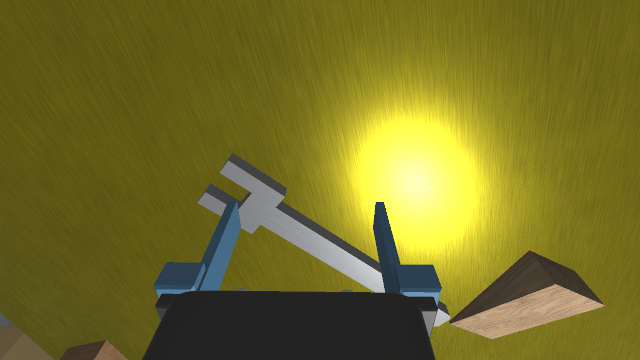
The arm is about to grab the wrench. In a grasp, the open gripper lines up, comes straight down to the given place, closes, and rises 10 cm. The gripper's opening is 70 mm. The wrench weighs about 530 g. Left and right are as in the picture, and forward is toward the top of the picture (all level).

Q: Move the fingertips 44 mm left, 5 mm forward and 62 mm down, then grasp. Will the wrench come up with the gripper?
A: No
